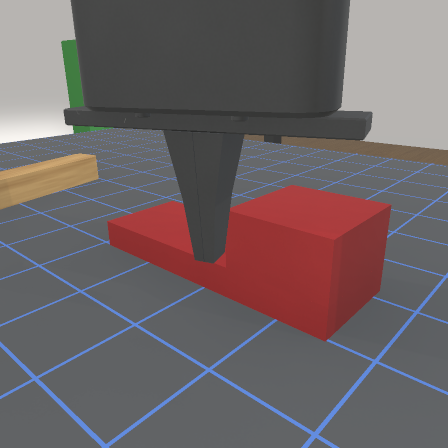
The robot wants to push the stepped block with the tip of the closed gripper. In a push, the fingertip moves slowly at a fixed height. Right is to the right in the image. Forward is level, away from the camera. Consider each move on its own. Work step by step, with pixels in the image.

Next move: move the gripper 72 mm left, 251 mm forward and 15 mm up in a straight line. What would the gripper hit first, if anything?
Path of the gripper's tip: (210, 257) to (140, 128)
Height above the table: 33 mm to 48 mm
Nothing is in the way.
Answer: Nothing

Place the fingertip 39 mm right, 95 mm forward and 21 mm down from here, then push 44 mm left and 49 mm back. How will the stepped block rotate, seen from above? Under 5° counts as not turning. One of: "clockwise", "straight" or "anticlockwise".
Center of mass: (255, 246)
Path: (279, 222) to (204, 257)
Looking along the push, its line passes 18 mm right of the center of mass.
Pushing on the right turns it counterclockwise.
Answer: anticlockwise

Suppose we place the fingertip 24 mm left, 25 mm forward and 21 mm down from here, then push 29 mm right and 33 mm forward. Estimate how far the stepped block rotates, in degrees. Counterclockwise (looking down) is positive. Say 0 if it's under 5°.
Center of mass: (255, 246)
Path: (161, 276) to (225, 246)
Looking along the push, its line passes 18 mm left of the center of mass.
Pushing on the left turns it clockwise.
Answer: -22

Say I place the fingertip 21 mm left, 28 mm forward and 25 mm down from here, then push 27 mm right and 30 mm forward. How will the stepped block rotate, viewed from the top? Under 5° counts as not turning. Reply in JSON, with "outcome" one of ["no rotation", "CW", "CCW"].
Center of mass: (255, 246)
Path: (168, 281) to (225, 253)
Looking along the push, its line passes 18 mm left of the center of mass.
Pushing on the left turns it clockwise.
Answer: {"outcome": "CW"}

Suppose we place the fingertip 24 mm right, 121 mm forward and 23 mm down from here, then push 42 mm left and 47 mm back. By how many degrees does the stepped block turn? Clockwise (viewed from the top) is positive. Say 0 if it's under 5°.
Center of mass: (255, 246)
Path: (252, 211) to (183, 239)
Looking along the push, its line passes 47 mm right of the center of mass.
Pushing on the right turns it counterclockwise.
Answer: -26

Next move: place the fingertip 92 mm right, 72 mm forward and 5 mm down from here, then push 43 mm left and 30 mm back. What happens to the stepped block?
Center of mass: (255, 246)
Path: (383, 207) to (315, 228)
Looking along the push, its line passes 21 mm left of the center of mass.
Pushing on the left turns it clockwise.
Answer: It slides, and turns clockwise by about 10° (seen from above).

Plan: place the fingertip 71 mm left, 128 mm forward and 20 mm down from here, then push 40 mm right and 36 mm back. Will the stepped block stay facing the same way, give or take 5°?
Center of mass: (255, 246)
Path: (113, 204) to (165, 222)
Looking along the push, its line passes 1 mm right of the center of mass.
That leaves almost no lever to turn it.
Answer: Yes

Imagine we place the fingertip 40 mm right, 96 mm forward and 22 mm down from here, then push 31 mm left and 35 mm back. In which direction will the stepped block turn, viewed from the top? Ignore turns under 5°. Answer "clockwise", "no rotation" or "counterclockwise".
Center of mass: (255, 246)
Path: (280, 222) to (230, 245)
Looking along the push, its line passes 18 mm right of the center of mass.
Pushing on the right turns it counterclockwise.
Answer: counterclockwise
